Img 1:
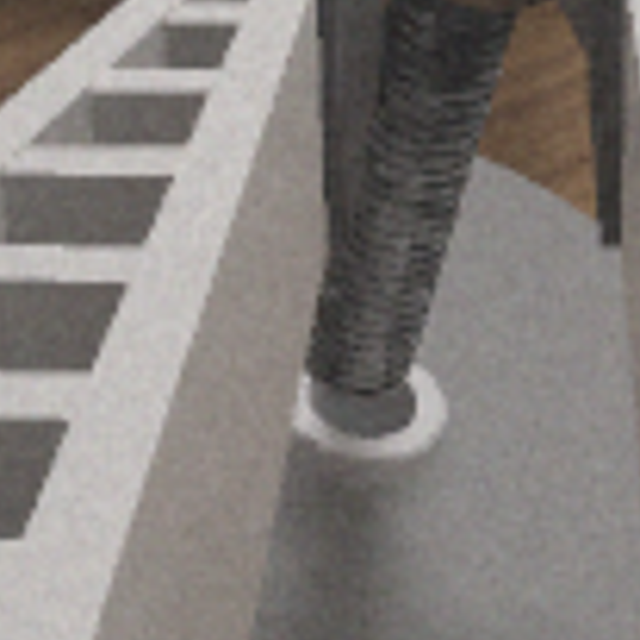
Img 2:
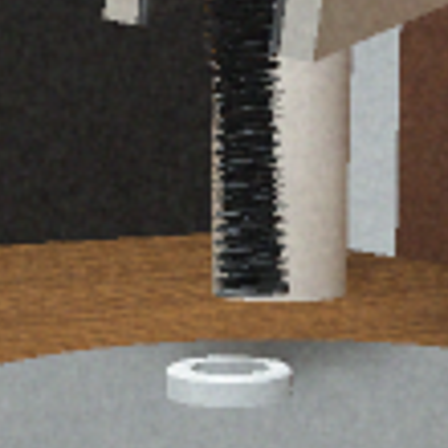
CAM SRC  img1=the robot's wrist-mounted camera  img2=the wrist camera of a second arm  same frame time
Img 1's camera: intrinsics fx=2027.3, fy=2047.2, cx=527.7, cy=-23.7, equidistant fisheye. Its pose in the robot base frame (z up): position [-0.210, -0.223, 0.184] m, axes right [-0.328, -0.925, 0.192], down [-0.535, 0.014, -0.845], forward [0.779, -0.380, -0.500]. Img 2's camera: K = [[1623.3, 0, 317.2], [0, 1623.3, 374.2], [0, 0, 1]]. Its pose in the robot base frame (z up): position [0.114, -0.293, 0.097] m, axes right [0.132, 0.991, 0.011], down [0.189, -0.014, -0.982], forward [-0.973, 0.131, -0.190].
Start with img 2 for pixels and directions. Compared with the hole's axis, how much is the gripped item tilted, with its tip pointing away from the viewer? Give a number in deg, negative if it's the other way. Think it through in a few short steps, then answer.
If it were straight, the gripped item would be seen about 82° from end-on
It's seen about 85° from end-on
Its tail end leans 85 - 82 = 3° away from the viewer, so its tip points toward the viewer
=> -3

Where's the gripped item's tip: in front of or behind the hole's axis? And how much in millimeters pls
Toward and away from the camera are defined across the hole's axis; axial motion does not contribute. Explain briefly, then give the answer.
Img 2: tip at (252,294), hole at (229,367)
Img 1: tip at (354,362), hole at (362,398)
Let g be the gap along the axis, d the offset away from img 2's camera, and s the offset to the right in img 2
s ≈ 2.8 mm
In img 2 it looks 9.2 mm out along the axis: 0.98 g + 0.19 d = 9.2
In img 1 it looks 2.9 mm out along the axis: 0.74 g - 0.64 d - 0.21 s = 2.9
Solving: g = 8.5 mm, d = 4.4 mm
=> behind, 4.4 mm
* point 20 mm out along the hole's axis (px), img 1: (396,226)
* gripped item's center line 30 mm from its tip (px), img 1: (429,88)
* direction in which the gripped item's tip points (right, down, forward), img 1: [-0.25, 0.81, 0.53]
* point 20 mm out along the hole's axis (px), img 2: (229,206)
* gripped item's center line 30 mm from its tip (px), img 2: (243,53)
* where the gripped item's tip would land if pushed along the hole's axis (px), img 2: (252,361)
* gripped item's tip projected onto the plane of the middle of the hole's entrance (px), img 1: (340,433)
